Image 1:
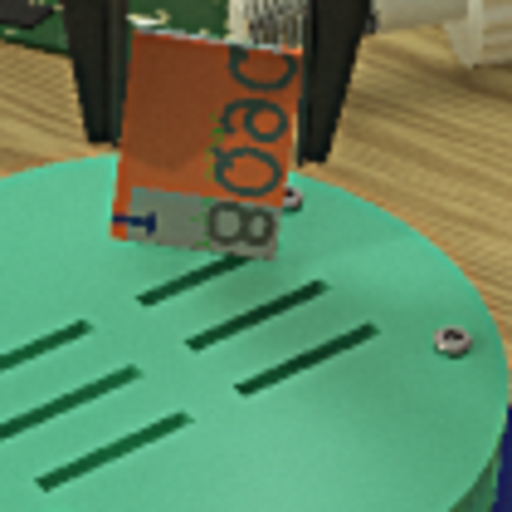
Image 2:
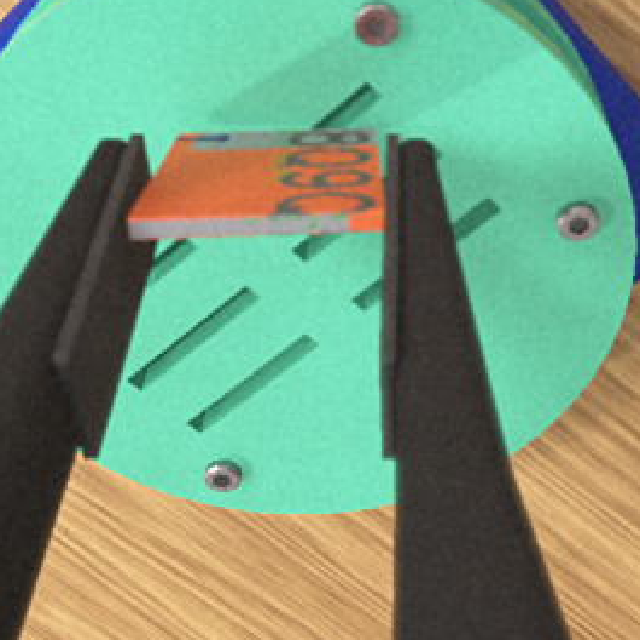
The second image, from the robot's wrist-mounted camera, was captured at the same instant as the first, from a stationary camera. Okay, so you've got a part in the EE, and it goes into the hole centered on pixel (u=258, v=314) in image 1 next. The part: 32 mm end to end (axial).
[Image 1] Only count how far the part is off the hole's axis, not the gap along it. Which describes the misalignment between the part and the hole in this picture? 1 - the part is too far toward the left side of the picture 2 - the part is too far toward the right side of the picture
1
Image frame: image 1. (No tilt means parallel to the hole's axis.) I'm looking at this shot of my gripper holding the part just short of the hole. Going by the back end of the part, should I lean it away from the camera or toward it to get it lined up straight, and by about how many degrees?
Toward the camera, 16°
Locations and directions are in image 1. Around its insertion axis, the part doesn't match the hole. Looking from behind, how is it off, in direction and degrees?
Clockwise by 42°
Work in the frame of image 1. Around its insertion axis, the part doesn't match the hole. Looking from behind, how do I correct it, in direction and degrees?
Counter-clockwise by 42°
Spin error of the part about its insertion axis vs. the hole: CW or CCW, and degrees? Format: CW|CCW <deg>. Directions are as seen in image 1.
CW 42
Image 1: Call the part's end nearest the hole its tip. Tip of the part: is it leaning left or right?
Left.
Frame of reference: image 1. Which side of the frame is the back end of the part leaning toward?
Right
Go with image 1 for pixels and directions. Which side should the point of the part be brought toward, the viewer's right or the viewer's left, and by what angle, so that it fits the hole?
The viewer's right, 3°
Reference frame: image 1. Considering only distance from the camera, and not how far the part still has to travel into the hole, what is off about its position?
It is too far from the camera
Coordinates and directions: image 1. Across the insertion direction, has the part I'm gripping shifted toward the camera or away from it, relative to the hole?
It has shifted away from the camera.
